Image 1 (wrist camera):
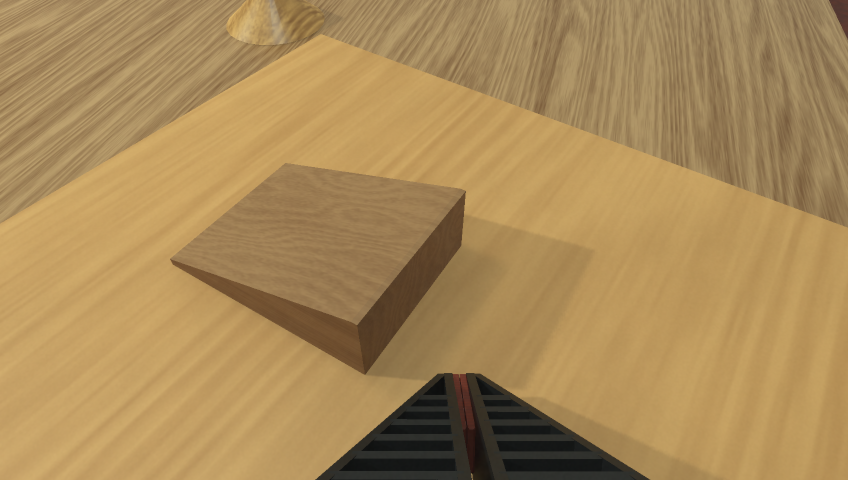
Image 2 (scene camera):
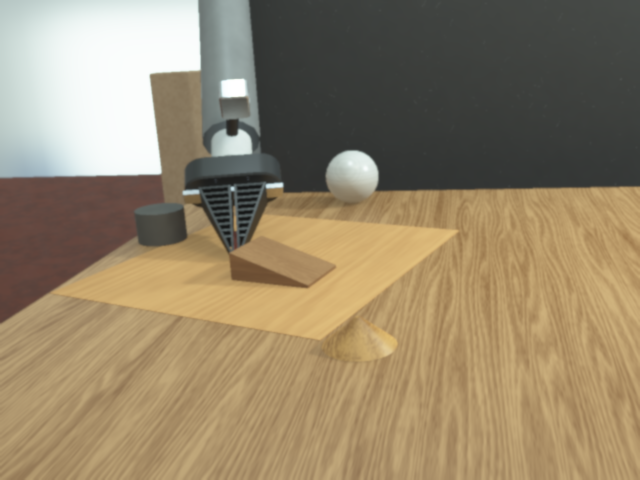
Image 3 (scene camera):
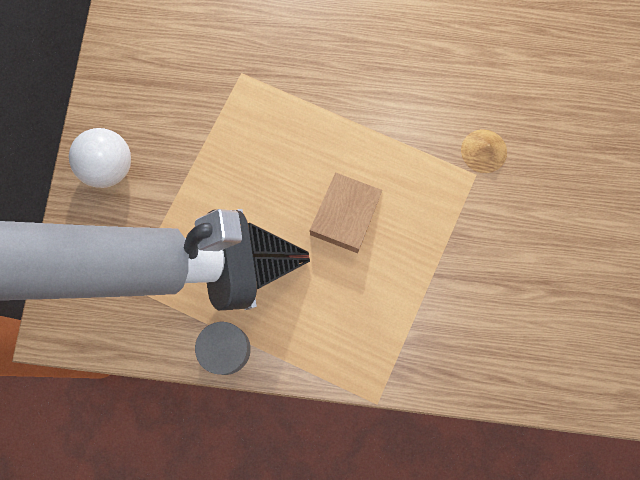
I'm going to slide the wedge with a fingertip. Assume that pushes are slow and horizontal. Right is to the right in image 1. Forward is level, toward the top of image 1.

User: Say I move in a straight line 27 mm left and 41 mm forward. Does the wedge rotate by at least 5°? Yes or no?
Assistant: No
